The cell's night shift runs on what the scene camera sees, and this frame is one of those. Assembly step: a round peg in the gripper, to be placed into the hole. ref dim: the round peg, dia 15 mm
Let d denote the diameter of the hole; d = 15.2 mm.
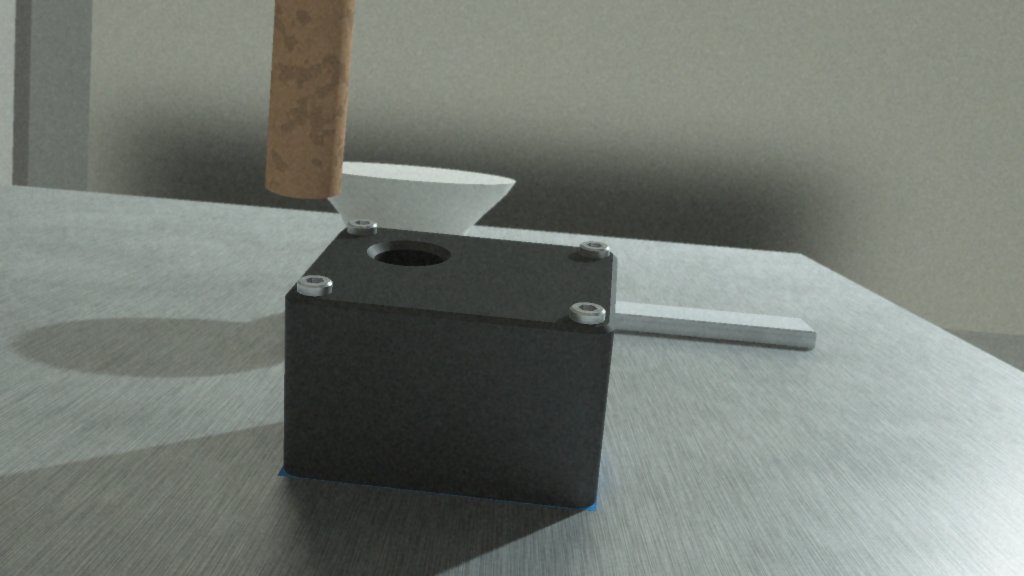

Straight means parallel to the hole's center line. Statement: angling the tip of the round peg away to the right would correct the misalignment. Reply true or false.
true

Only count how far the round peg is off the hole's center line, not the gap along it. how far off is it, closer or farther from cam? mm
closer, 14 mm

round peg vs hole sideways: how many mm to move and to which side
22 mm, right

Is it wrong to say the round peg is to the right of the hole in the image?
Yes
